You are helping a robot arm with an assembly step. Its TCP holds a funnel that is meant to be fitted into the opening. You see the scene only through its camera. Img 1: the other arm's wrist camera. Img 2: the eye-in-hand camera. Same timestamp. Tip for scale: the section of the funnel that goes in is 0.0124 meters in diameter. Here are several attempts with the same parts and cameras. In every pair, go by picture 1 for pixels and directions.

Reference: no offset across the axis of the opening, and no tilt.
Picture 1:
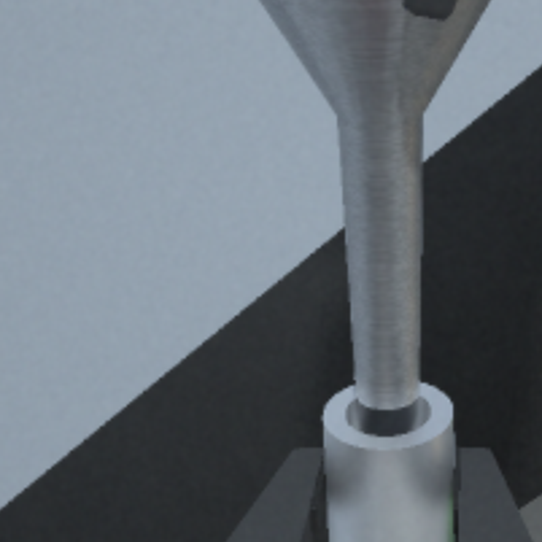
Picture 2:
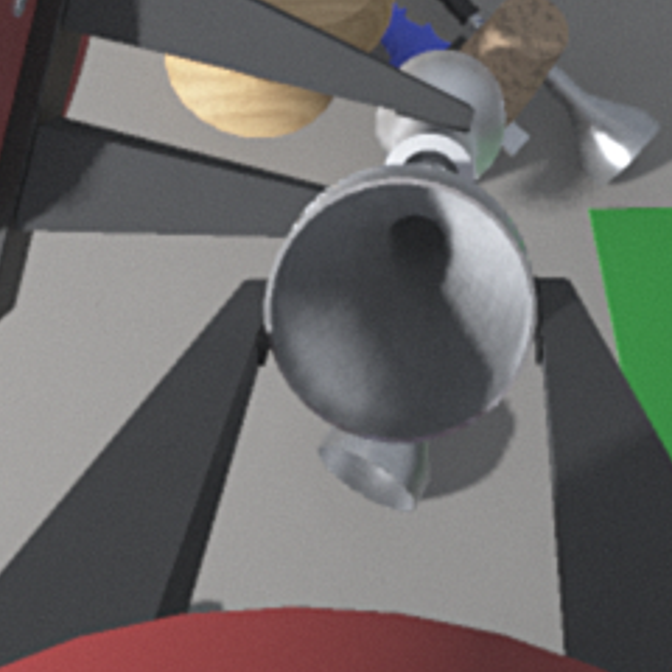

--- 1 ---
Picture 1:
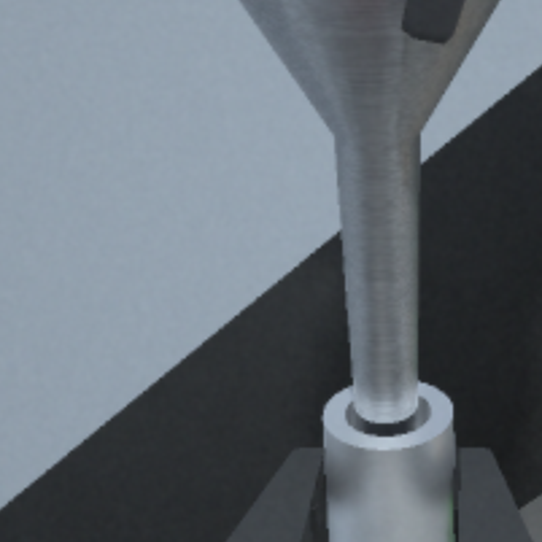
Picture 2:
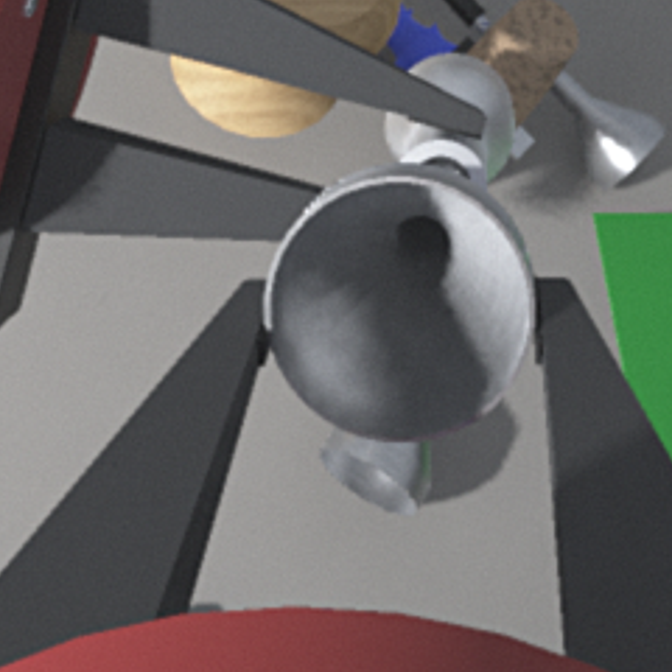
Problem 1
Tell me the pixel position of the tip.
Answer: (386, 405)

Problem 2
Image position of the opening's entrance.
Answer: (388, 412)

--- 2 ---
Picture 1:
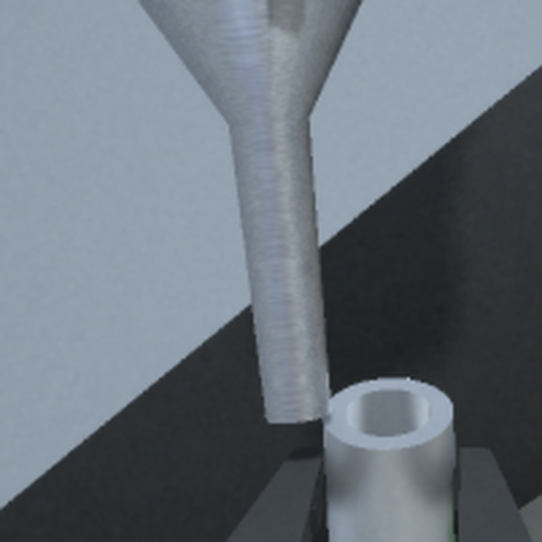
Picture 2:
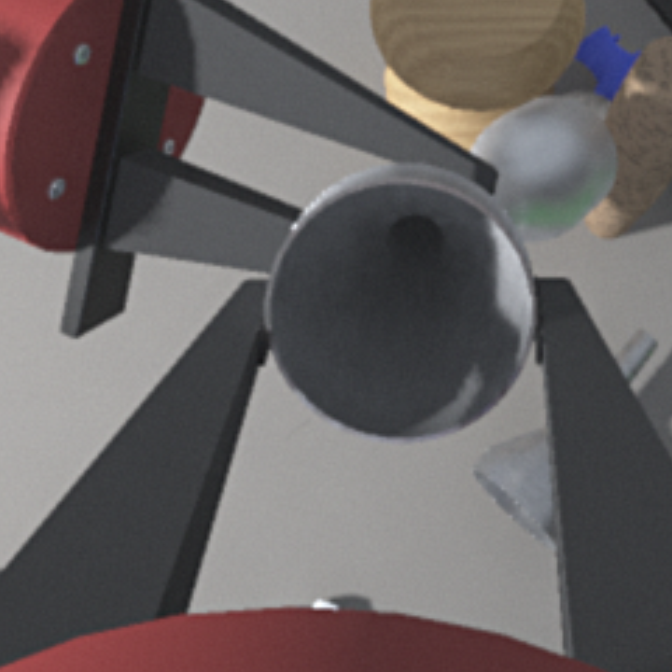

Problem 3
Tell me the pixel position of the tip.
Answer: (299, 416)

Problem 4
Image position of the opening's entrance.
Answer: (388, 412)

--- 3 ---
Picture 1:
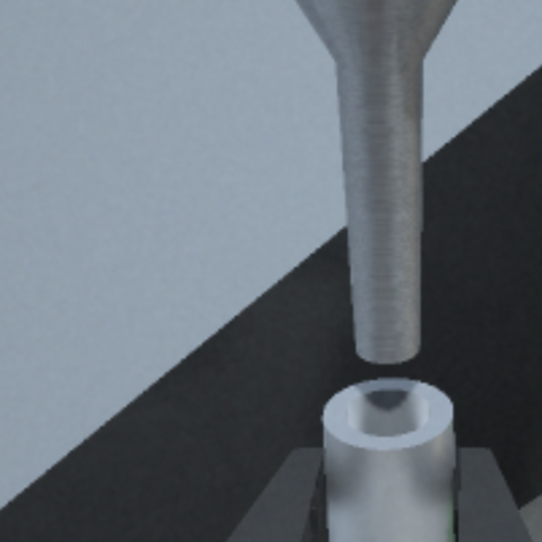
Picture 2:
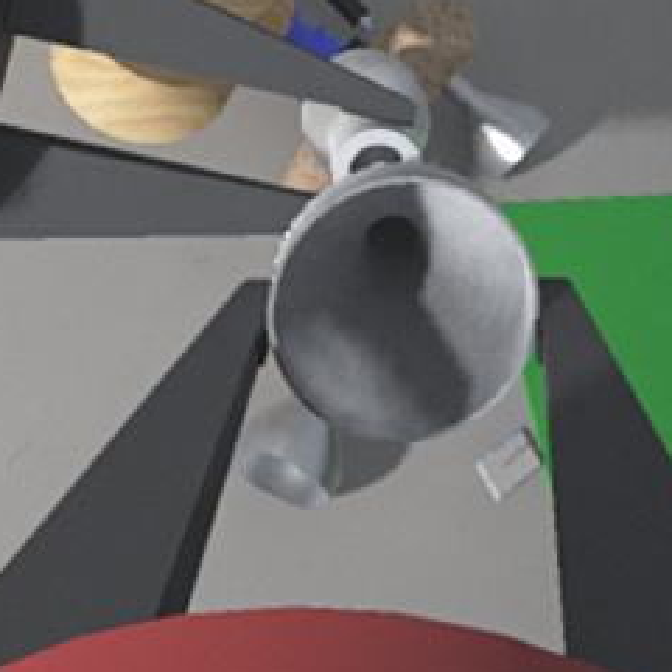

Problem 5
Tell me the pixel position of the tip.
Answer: (387, 347)

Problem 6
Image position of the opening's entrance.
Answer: (388, 412)

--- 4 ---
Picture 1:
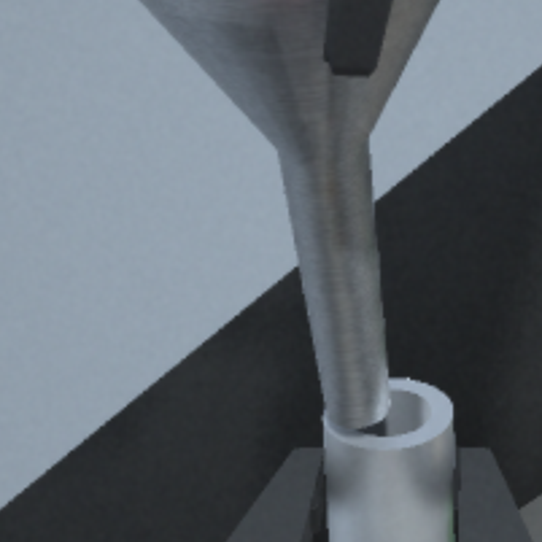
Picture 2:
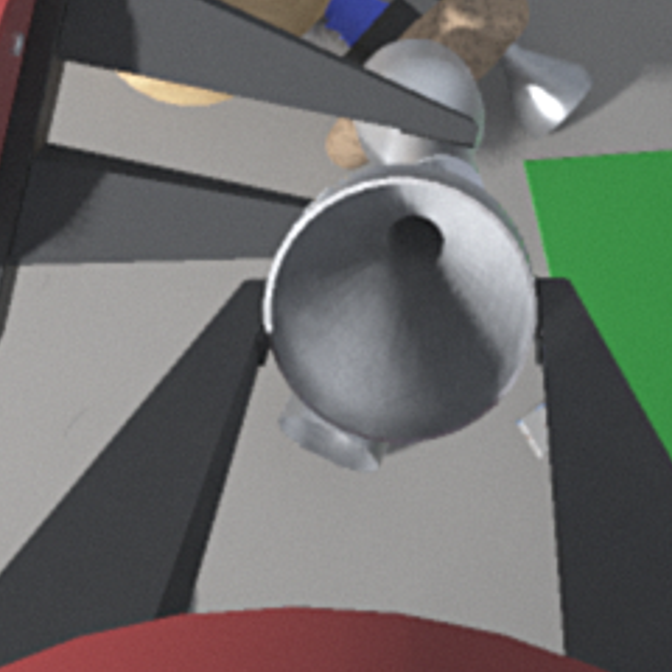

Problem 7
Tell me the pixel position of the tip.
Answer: (358, 406)

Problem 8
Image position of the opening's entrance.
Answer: (388, 412)

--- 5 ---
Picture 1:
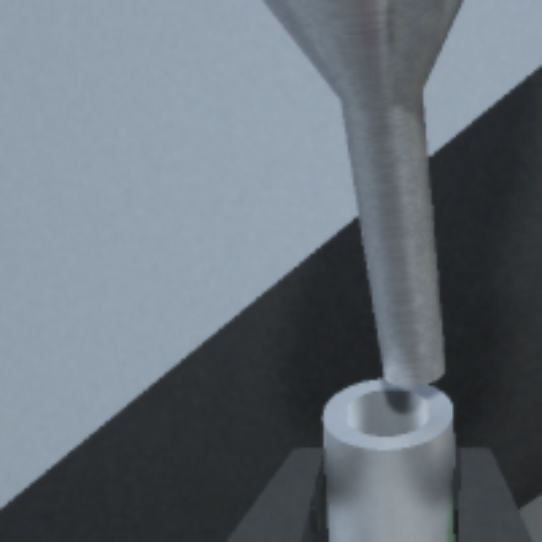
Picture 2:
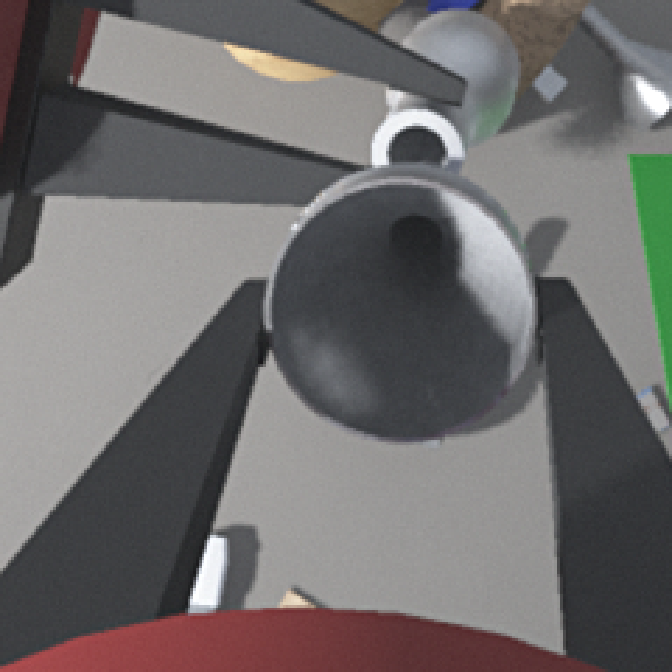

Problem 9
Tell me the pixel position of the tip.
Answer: (415, 372)

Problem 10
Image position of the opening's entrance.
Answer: (388, 412)
